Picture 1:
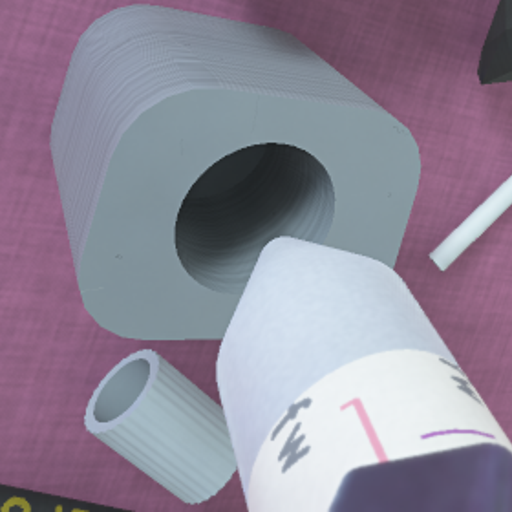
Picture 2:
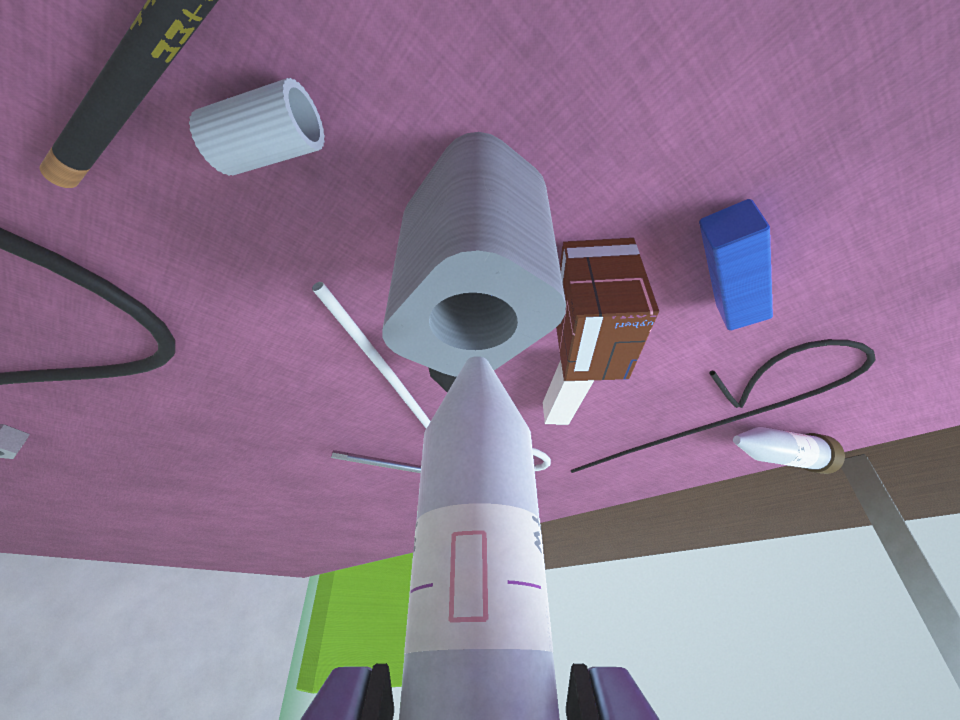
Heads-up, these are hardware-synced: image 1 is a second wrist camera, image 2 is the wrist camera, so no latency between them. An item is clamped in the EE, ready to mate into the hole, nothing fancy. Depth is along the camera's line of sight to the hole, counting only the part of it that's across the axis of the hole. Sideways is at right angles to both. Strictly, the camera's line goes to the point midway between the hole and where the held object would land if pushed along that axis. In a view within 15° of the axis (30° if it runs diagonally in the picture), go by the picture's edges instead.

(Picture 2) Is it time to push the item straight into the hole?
No. Tilt the item's tail end 5° farther from the camera, pivoting on its tip. Move the item 0.9 mm left. Then push it straight in.
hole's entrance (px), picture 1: (258,219)
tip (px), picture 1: (281,256)
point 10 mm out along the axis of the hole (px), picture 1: (281,253)
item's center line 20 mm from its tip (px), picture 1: (324,354)
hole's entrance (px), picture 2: (473,324)
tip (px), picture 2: (476,363)
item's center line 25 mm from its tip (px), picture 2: (477,468)
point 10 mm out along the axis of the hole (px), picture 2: (473,357)
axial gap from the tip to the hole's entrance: 11.9 mm
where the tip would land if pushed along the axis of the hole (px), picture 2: (477,323)
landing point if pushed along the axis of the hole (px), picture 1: (254,214)
